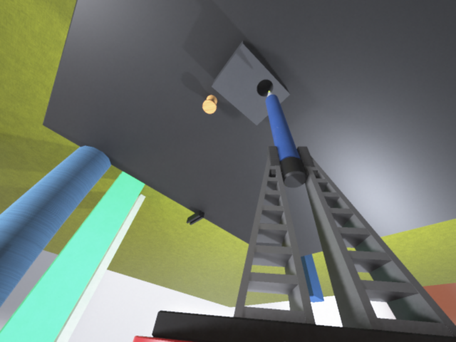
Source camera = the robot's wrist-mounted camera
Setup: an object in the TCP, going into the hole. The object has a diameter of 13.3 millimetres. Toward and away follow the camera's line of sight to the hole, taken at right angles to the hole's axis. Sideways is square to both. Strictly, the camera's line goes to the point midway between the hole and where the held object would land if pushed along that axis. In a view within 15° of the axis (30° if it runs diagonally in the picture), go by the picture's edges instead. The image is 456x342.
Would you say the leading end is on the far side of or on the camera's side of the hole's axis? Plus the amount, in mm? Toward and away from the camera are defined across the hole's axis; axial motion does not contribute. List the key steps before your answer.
Leading end at (269, 91), hole at (264, 88)
Gap along the axis ≈ 16.1 mm
Pushed straight in, it lands at (267, 87)
Its miss has a component of 0.0 px towards the camera
Scale that way ≈ 0.81 px/mm
Offset = 0.0 / 0.81 = 0.0 mm
=> 0.0 mm
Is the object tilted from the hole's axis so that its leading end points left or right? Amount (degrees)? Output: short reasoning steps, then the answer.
Leading end at (269, 91)
50 mm back along its center line: (274, 109)
If it were straight, that would be at (274, 109)
The difference has a component of 0.0 px right
At about 1.1 px/mm, that's 0.0 / 1.1 = 0.0 mm
Its tail end leans asin(0.0 / 50) = 0° that way
=> 0°
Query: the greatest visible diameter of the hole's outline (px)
18 px
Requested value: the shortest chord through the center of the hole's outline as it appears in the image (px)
16 px
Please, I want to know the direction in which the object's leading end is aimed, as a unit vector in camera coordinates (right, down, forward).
[0.07, -0.67, 0.74]
